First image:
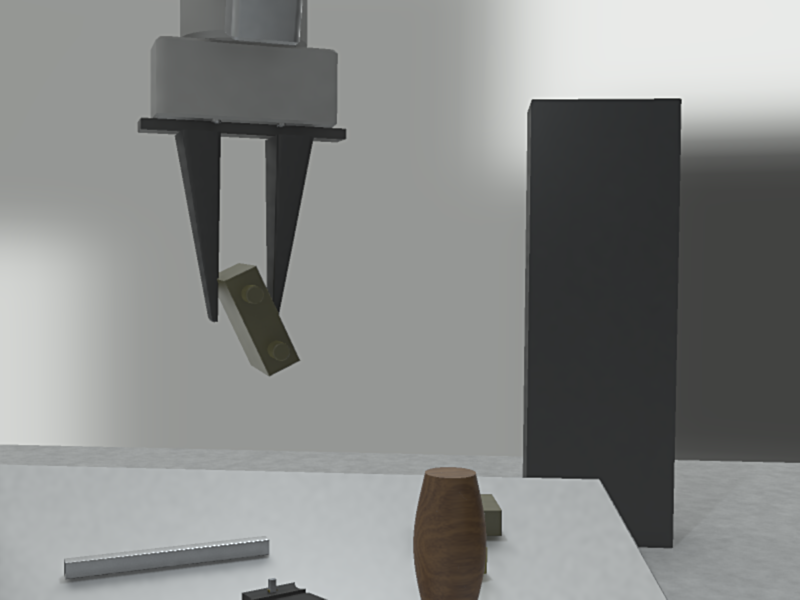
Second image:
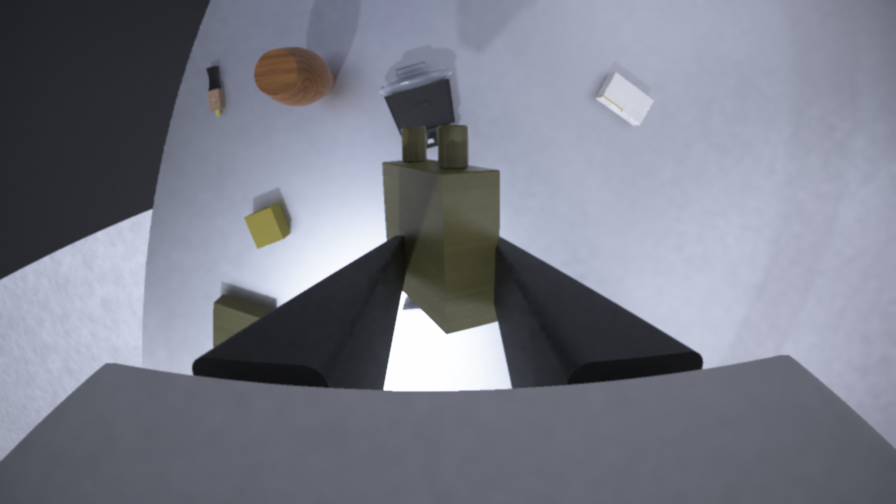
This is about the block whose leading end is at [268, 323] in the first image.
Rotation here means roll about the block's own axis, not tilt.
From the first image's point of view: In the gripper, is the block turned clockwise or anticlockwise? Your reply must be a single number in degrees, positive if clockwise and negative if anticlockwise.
-25
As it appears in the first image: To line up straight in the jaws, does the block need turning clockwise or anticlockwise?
Clockwise
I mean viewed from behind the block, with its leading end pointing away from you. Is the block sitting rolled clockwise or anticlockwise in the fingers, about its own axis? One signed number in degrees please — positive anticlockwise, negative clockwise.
-25
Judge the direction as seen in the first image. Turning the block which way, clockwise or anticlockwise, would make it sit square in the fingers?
Clockwise
